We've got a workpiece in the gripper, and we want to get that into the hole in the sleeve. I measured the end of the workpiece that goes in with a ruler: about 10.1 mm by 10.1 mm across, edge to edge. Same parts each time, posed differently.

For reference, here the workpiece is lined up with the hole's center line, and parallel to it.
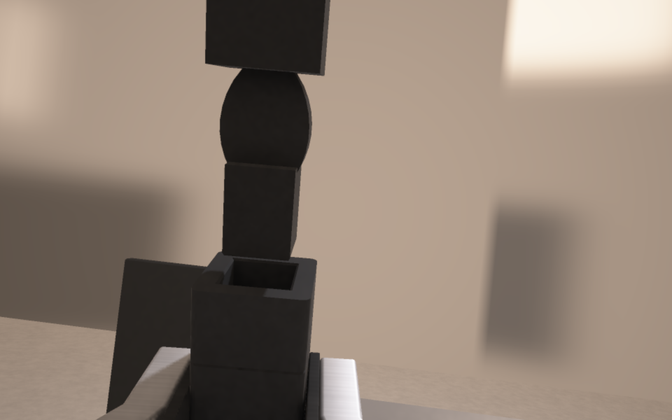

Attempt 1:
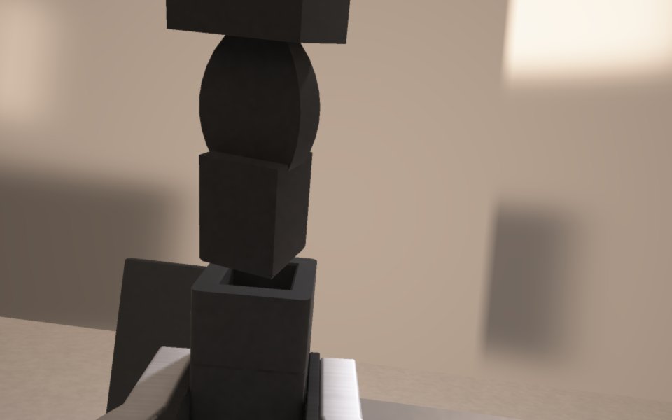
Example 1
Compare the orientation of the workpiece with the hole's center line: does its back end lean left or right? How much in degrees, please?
0 deg
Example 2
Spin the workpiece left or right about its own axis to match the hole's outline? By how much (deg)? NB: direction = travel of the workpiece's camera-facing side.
Right, 18 deg
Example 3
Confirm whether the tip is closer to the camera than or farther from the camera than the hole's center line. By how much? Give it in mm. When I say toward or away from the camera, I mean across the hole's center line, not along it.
Closer, 12.8 mm
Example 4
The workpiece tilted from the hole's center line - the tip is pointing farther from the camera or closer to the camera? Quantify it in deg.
Farther, 6 deg
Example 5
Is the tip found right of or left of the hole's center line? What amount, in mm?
Left, 0.9 mm

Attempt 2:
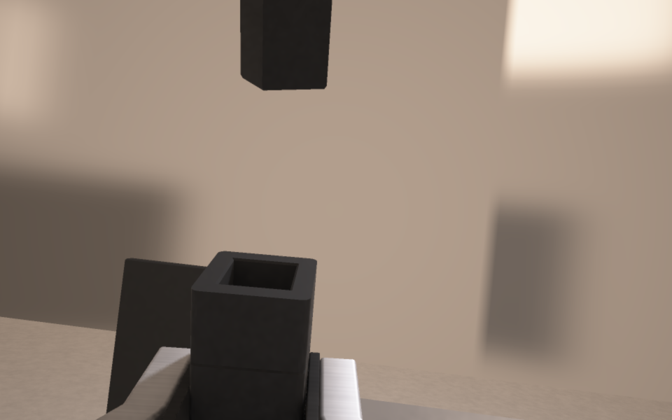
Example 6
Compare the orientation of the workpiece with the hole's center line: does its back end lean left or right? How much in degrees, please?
Left, 2 deg
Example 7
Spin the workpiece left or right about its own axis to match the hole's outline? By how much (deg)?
Left, 29 deg
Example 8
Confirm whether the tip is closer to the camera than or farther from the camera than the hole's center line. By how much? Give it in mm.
Farther, 3.6 mm
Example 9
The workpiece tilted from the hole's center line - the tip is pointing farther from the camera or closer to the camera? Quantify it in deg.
Farther, 10 deg
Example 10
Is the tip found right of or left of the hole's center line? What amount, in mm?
Right, 1.9 mm

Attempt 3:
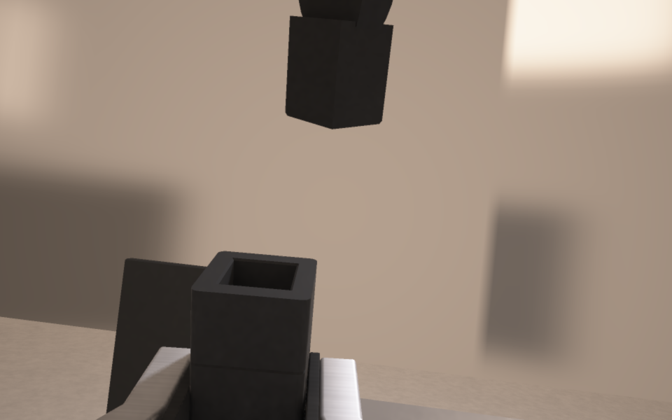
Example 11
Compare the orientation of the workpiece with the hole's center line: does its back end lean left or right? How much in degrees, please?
0 deg
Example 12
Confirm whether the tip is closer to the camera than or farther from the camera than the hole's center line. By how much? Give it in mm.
Closer, 1.3 mm
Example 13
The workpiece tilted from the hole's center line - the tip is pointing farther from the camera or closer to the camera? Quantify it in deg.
Farther, 7 deg
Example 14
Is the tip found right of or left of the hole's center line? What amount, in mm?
Right, 9.6 mm

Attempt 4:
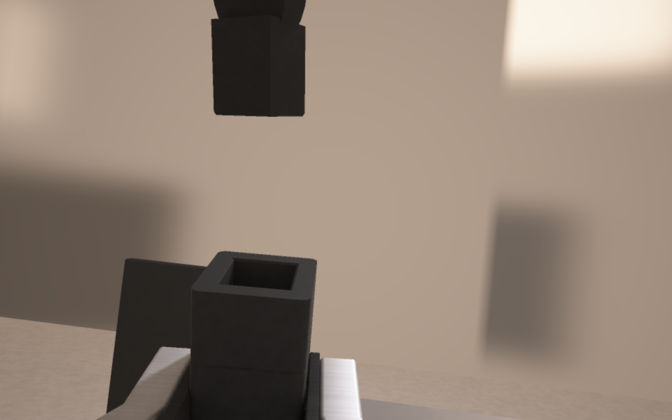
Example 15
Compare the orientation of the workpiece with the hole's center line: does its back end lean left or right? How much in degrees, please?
Left, 3 deg
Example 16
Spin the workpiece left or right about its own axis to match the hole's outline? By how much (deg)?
Right, 24 deg
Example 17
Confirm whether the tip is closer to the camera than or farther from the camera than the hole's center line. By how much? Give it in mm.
Farther, 4.0 mm
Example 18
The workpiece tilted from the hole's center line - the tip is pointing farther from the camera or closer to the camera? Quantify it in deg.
Closer, 3 deg
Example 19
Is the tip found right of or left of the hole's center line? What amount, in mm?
Left, 1.1 mm

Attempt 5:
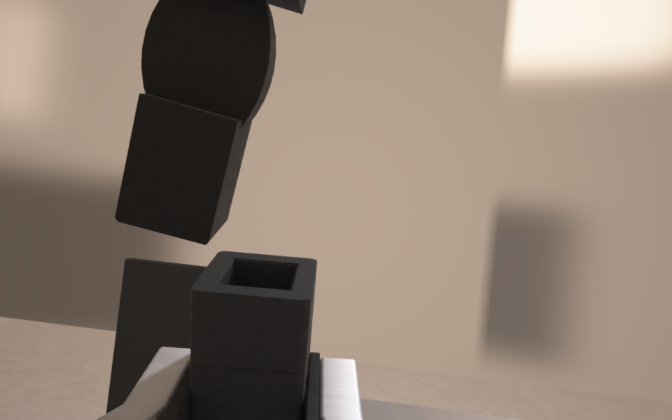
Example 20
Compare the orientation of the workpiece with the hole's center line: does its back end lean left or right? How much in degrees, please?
Right, 11 deg
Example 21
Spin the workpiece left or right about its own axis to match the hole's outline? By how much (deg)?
Left, 2 deg
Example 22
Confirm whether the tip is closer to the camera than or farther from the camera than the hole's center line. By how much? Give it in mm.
Closer, 16.8 mm
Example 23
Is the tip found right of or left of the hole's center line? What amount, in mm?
Left, 11.3 mm

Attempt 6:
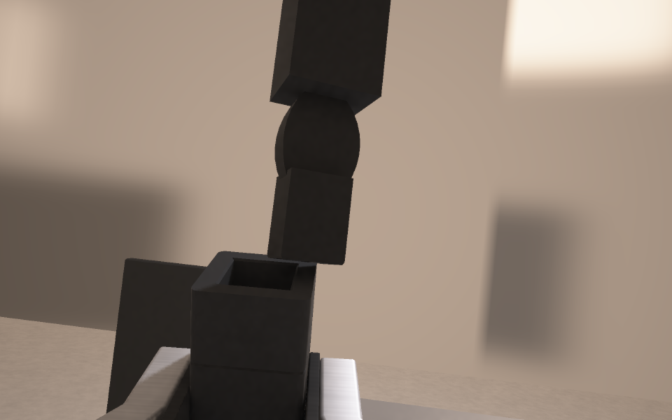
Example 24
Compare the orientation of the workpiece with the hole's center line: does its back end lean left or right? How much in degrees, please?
Right, 3 deg
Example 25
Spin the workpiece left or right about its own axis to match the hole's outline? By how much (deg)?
Left, 19 deg
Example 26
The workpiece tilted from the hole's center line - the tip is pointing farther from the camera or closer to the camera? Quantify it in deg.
Closer, 21 deg
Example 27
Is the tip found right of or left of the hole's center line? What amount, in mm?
Right, 6.8 mm
